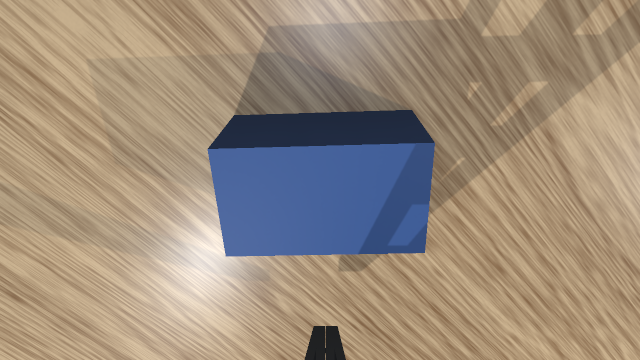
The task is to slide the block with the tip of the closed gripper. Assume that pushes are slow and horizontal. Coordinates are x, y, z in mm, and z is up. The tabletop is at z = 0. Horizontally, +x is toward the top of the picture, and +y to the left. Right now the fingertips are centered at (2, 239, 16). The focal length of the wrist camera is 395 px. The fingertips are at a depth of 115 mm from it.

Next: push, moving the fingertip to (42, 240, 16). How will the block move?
It slides along with almost no turn.

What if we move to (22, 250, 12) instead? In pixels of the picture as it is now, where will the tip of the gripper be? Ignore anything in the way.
(286, 266)

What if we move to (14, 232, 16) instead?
(350, 298)
